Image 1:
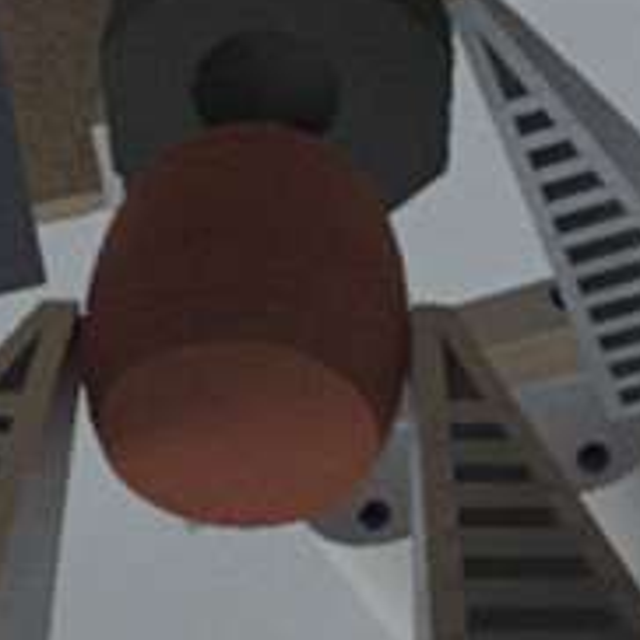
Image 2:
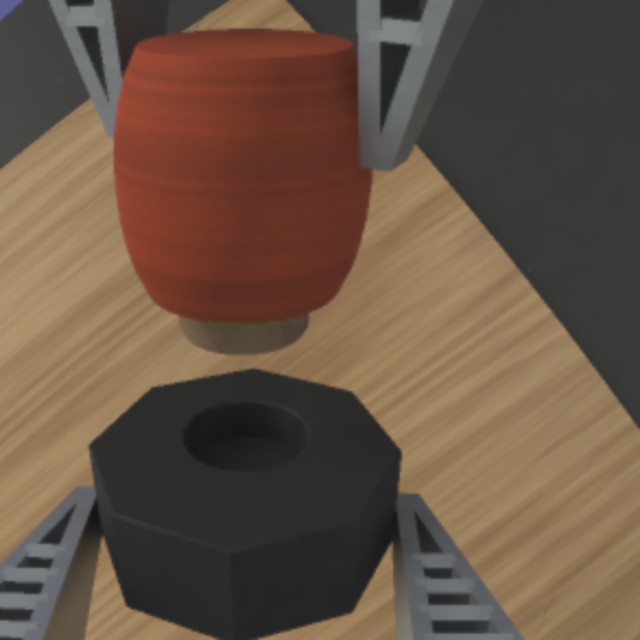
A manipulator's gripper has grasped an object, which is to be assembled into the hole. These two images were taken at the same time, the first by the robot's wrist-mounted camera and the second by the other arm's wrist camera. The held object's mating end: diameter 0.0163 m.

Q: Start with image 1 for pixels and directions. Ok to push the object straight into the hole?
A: Yes. It's lined up and straight, so push it straight in.
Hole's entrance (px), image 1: (268, 94)
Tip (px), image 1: (259, 182)
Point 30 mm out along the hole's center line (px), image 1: (252, 268)
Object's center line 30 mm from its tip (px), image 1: (241, 390)
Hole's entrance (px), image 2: (246, 433)
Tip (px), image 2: (244, 326)
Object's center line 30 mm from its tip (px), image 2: (244, 93)
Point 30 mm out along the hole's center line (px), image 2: (243, 226)
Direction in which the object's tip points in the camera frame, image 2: [-0.05, 0.77, 0.63]
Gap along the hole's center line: 16.4 mm
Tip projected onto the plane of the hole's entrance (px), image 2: (246, 433)
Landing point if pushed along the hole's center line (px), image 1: (268, 94)

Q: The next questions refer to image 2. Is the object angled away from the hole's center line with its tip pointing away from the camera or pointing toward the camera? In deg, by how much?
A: 0 deg
